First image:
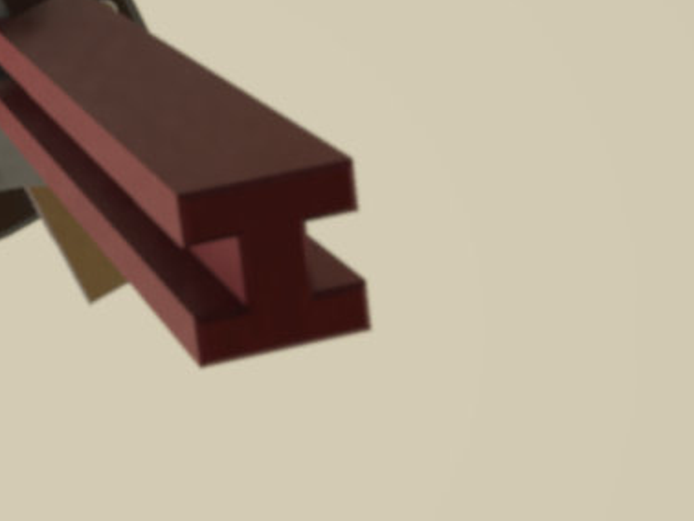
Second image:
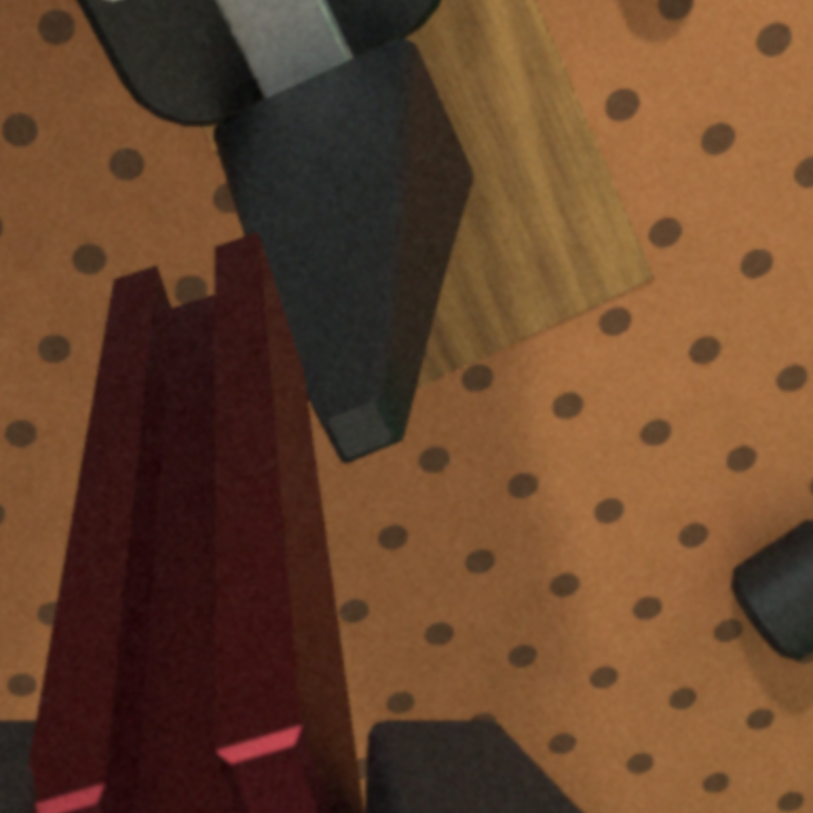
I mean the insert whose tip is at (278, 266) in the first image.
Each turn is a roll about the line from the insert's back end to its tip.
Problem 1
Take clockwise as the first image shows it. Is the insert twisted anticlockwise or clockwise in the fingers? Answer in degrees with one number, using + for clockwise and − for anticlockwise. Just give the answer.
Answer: 18
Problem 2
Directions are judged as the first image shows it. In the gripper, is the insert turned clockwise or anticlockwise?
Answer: clockwise
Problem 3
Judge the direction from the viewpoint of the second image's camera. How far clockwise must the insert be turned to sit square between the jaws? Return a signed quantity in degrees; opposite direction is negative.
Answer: 18
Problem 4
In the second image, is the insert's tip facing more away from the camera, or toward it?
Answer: away
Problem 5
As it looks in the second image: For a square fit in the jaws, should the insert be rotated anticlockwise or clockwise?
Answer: clockwise
